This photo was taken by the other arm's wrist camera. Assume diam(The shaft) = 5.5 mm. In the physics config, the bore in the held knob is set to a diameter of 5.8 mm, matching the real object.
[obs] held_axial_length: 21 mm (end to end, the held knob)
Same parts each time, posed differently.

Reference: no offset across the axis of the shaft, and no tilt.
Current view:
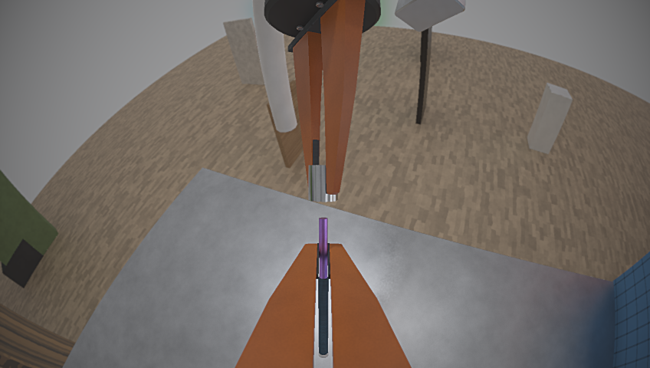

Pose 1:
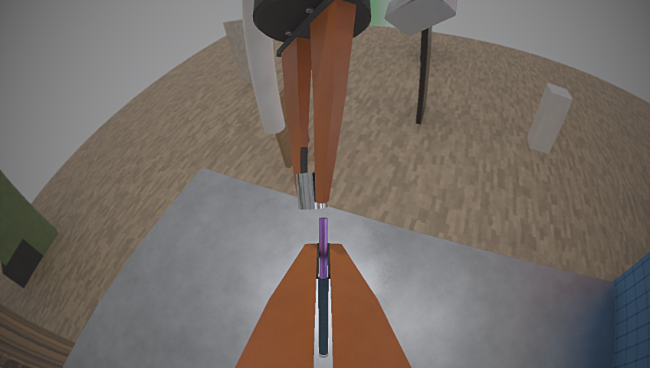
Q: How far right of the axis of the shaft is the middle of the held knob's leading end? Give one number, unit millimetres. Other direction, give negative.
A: -6.2
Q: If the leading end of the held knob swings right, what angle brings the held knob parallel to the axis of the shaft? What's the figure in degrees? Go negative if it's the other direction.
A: -4
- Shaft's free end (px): (323, 218)
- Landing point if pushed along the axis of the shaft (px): (313, 218)

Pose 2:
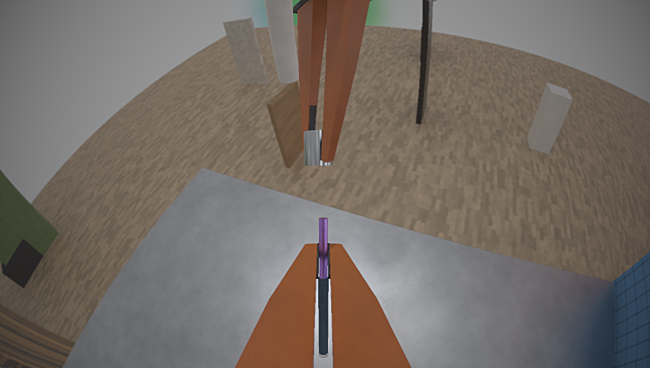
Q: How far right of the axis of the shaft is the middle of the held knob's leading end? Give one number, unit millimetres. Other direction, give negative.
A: -2.8
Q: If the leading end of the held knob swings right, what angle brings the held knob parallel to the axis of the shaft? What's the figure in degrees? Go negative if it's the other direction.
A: -1
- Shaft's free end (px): (323, 218)
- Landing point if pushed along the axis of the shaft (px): (318, 216)

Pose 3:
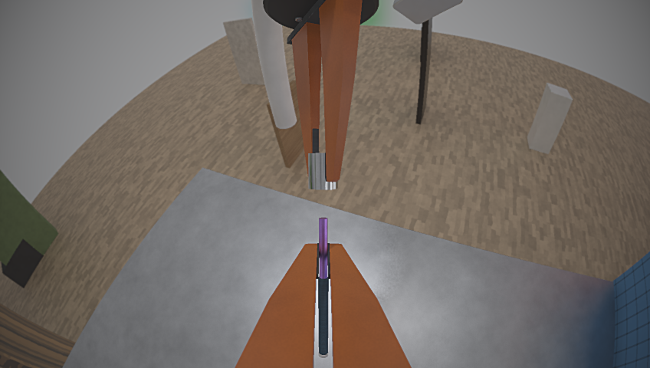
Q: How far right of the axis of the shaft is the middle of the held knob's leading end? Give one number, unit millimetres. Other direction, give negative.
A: 0.0
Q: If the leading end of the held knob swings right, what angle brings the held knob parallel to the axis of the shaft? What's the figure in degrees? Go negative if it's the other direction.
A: 0
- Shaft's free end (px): (323, 218)
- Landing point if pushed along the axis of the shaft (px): (323, 218)

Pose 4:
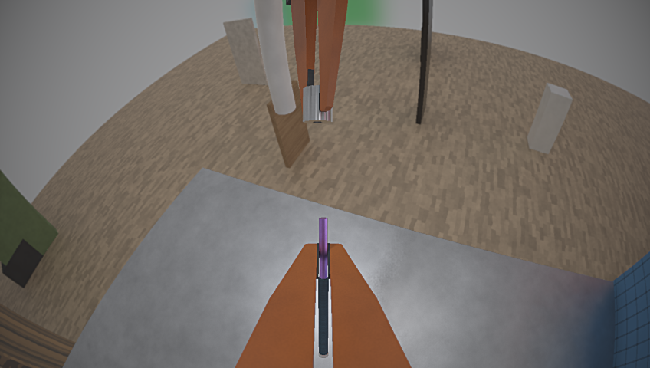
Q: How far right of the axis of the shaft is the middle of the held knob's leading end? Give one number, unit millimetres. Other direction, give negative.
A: -3.6
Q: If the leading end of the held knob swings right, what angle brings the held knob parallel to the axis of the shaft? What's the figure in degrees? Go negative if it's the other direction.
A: 0
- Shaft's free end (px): (323, 218)
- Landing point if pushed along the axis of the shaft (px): (317, 217)

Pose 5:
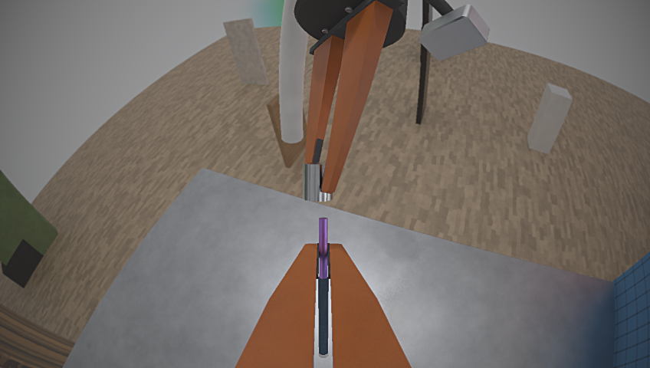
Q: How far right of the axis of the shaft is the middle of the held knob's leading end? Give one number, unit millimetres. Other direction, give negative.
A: -3.4
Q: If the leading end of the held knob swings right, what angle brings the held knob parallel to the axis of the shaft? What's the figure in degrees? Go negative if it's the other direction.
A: +1
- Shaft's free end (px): (323, 218)
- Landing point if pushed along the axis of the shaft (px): (317, 219)

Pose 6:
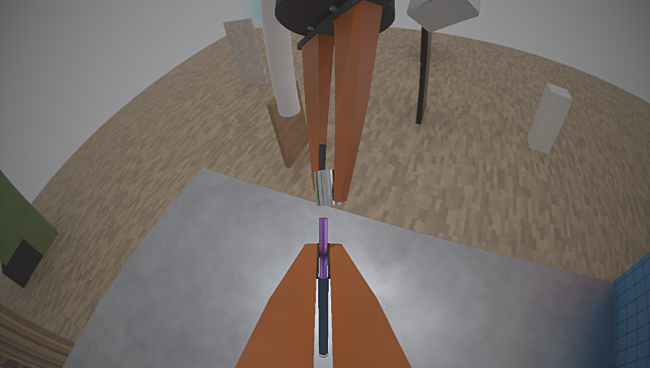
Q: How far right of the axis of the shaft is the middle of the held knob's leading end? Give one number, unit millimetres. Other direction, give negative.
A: +4.6
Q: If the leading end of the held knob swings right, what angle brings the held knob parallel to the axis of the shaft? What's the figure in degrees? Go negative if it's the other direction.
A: -5
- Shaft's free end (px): (323, 218)
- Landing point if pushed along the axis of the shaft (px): (330, 217)

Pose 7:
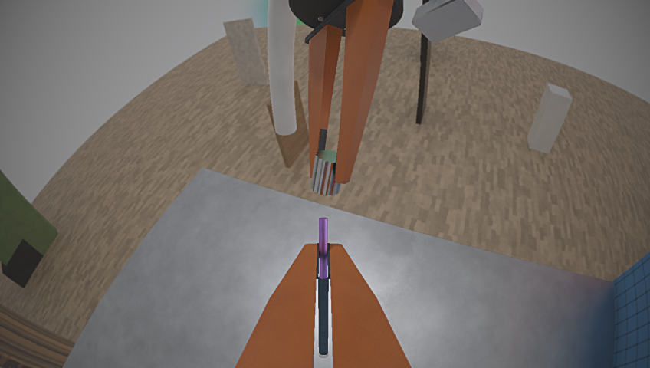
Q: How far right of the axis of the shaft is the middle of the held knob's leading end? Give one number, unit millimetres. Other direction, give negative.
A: +1.1
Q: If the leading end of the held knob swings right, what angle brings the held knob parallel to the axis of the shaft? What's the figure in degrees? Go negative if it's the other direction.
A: +9
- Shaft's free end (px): (323, 218)
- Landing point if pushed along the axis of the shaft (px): (325, 218)
